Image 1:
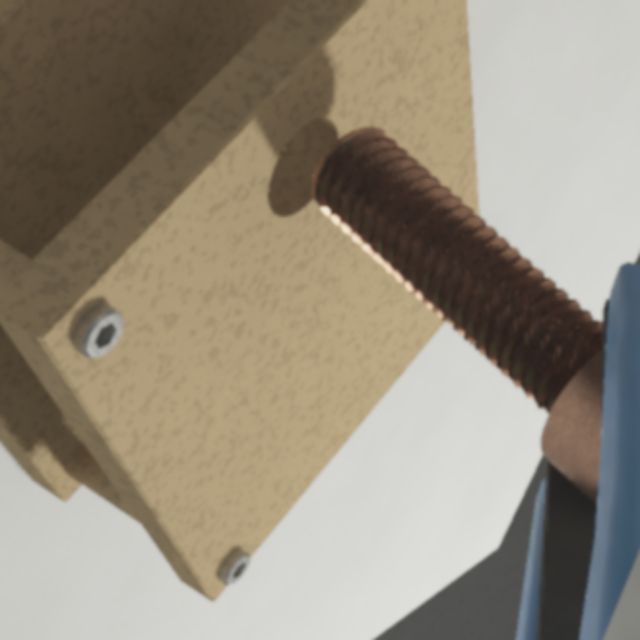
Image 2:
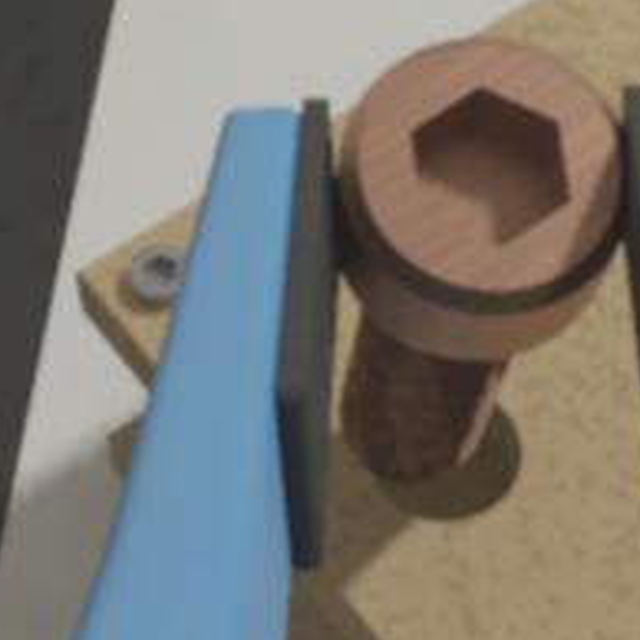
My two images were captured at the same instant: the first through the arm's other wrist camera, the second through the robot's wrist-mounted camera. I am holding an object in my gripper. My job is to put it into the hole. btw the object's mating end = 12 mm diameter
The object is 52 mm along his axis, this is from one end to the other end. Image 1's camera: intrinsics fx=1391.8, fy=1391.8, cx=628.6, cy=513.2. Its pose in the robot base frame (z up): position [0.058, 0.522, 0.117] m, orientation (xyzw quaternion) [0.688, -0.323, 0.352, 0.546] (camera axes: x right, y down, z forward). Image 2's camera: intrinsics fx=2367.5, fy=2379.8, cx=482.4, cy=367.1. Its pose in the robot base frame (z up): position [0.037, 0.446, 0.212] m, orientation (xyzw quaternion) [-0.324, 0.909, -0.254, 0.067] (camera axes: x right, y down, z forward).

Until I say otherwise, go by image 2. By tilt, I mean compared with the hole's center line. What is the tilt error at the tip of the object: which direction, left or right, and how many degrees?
Left, 5°
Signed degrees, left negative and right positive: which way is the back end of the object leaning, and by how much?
+5°
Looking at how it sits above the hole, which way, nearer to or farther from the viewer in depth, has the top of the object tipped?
Toward the viewer
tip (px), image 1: [349, 167]
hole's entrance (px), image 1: [303, 168]
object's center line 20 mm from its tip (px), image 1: [463, 269]
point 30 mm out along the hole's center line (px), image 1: [510, 293]
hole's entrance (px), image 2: [444, 452]
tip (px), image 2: [409, 418]
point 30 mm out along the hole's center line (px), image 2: [456, 256]
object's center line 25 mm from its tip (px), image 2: [442, 315]
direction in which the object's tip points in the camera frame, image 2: [-0.13, 0.31, 0.94]
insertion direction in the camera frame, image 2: [-0.04, 0.51, 0.86]
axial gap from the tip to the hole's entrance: 5.6 mm
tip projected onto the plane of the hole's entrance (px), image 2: [407, 450]
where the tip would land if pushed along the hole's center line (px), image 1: [311, 144]
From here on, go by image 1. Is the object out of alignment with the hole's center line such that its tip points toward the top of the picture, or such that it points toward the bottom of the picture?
up
